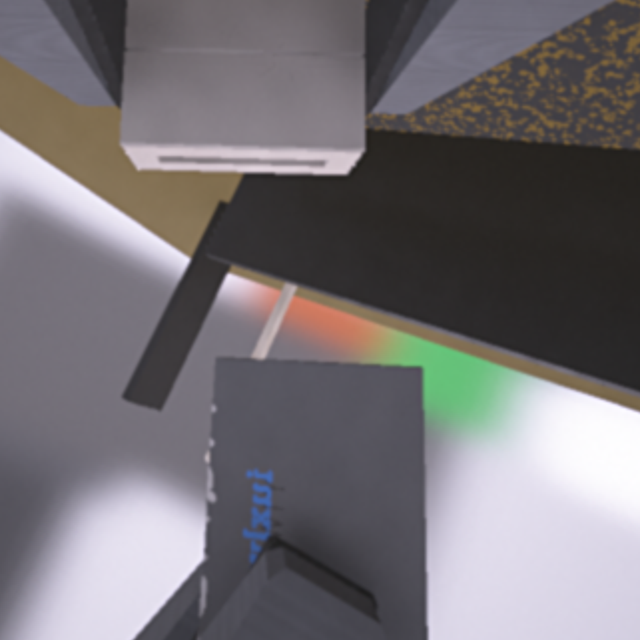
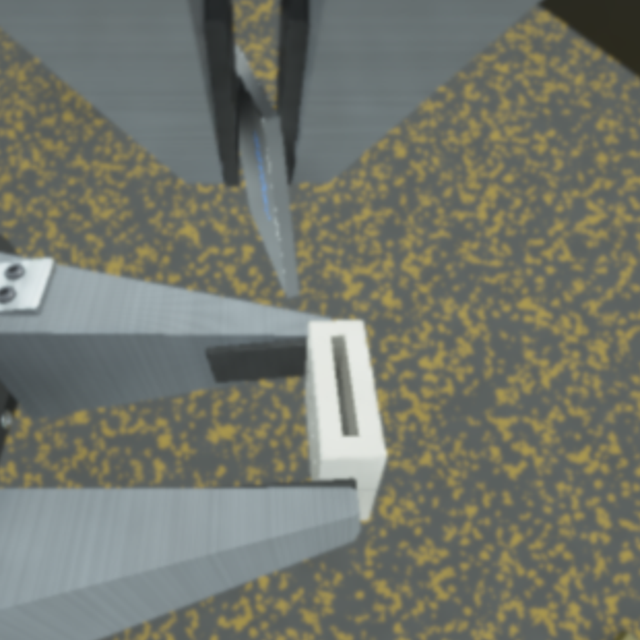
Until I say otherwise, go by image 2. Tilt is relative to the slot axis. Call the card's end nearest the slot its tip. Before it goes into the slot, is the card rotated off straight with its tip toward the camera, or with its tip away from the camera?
It's rotated with its tip away from the camera.

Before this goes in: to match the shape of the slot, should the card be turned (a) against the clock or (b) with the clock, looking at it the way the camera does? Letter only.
b

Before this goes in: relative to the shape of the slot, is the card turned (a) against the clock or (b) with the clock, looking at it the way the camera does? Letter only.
a

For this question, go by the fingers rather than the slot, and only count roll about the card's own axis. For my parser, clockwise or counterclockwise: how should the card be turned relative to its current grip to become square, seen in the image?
clockwise

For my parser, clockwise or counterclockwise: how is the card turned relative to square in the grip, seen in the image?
counterclockwise

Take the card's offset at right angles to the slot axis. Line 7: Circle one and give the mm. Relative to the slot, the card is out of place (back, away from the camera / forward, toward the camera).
Back, away from the camera, 8 mm

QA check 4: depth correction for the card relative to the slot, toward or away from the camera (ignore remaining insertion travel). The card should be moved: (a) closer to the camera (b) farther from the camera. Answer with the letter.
a

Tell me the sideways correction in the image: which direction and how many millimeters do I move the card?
Right, 15 mm

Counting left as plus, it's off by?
15 mm

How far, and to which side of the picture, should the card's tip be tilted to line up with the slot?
5° to the left
